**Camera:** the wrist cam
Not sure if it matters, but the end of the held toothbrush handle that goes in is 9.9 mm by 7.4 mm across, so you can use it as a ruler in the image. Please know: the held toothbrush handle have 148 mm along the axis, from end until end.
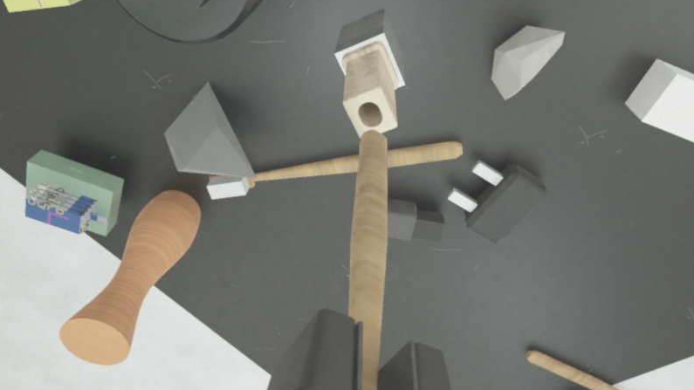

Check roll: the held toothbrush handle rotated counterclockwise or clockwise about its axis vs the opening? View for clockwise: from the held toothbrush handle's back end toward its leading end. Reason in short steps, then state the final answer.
Across its leading end, its midline runs from (367, 132) to (381, 139)
Matched to the opening, that would run from (371, 129) to (377, 142)
So it's rolled about 37° counterclockwise
Answer: Counterclockwise

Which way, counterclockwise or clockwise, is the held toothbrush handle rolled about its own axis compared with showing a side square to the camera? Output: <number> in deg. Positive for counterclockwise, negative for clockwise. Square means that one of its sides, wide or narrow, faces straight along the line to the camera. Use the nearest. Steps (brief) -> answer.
Across its leading end, its midline runs from (367, 132) to (381, 139)
Square to the camera, that would run from (366, 135) to (382, 136)
So it's rolled about 28° clockwise
Answer: -28

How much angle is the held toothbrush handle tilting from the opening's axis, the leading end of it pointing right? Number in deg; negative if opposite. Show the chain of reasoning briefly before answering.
Leading end at (374, 135)
50 mm back along its center line: (370, 218)
If it were straight, that would be at (375, 226)
The difference has a component of 4.9 px left
At about 3.53 px/mm, that's 4.9 / 3.53 = 1.4 mm
Its back end leans asin(1.4 / 50) = 2° that way, so its leading end points right
Answer: 2

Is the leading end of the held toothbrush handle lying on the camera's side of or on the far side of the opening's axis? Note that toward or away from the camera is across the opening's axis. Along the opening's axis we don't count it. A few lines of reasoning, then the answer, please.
Leading end at (374, 135), opening at (370, 114)
Gap along the axis ≈ 10.7 mm
Pushed straight in, it lands at (374, 121)
Its miss has a component of 6.2 px away from the camera
Scale that way ≈ 2.36 px/mm
Offset = 6.2 / 2.36 = 2.6 mm
Answer: Far side

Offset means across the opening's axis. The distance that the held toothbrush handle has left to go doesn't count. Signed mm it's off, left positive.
-1.4 mm

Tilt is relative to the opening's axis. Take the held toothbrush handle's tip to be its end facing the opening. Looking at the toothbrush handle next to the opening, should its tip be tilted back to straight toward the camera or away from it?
Its tip should be tilted back toward the camera.

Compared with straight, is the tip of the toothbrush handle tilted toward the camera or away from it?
The tip is tilted 4° away from the camera.
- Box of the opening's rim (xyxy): [357, 101, 382, 127]
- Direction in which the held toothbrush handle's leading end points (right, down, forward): [0.05, -0.59, 0.81]
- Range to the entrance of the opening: 19.3 cm
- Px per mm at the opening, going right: 2.7
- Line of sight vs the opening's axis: 29°
